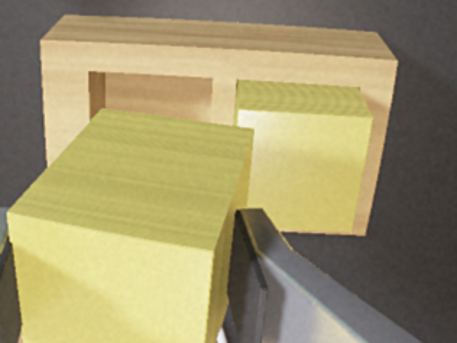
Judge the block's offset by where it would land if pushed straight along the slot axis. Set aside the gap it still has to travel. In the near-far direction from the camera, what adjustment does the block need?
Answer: Move it farther from the camera.
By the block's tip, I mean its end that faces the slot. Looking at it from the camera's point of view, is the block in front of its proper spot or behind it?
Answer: front
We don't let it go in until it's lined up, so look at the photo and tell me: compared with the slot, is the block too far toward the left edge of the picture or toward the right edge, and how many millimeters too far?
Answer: Toward the right edge, 10.4 mm
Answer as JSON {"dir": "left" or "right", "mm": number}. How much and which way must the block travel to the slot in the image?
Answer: {"dir": "left", "mm": 10.4}
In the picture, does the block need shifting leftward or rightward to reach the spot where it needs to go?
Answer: It needs shifting leftward.
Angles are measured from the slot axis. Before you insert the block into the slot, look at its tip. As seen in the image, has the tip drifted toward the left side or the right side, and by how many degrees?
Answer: The right side, 9 degrees
